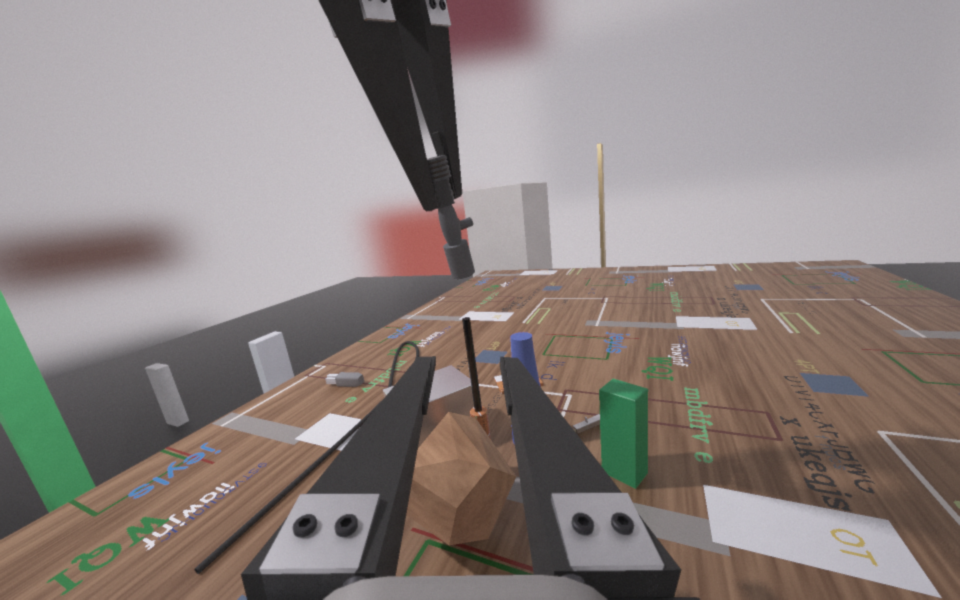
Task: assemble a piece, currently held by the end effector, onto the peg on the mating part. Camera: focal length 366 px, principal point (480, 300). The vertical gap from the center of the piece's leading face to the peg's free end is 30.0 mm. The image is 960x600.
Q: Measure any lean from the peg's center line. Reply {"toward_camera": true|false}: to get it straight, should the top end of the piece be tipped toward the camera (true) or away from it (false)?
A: {"toward_camera": false}
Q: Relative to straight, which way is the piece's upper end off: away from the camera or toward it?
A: Its upper end is off toward the camera.
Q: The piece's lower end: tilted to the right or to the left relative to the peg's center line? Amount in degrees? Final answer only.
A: Right, 7 degrees
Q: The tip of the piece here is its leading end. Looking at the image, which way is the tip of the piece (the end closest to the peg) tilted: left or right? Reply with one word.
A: right
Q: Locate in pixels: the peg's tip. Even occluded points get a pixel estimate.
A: (466, 318)
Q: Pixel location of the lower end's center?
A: (463, 274)
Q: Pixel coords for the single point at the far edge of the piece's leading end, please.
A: (462, 270)
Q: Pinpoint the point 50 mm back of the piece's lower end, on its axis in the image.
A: (441, 195)
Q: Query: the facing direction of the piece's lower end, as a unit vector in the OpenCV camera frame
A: [0.23, 0.87, 0.43]
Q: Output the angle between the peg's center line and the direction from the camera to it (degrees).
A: 72 degrees
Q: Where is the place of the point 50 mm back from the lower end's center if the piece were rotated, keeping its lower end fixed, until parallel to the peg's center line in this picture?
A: (452, 192)
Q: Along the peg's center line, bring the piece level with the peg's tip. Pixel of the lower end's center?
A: (469, 318)
